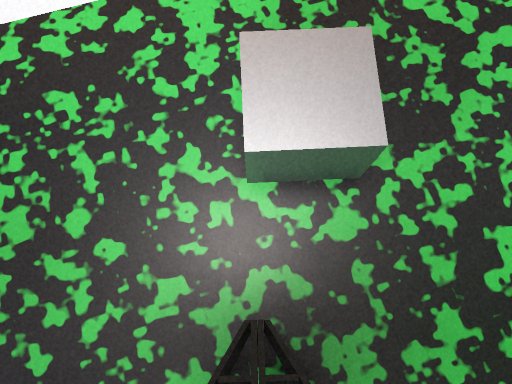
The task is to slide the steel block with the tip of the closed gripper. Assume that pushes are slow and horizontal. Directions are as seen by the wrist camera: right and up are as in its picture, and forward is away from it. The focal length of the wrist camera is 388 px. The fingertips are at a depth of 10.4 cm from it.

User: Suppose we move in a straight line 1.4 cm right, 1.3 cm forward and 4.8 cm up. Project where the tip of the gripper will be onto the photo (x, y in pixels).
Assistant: [302, 152]

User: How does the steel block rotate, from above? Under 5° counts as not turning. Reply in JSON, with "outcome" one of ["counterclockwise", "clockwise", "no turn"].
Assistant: {"outcome": "no turn"}

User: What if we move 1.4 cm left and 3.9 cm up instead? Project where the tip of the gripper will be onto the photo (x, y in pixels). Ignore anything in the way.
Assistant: [203, 181]

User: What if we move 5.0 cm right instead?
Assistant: [445, 326]

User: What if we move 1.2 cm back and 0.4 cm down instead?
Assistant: [257, 359]

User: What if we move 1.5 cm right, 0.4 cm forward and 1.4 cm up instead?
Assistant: [309, 269]
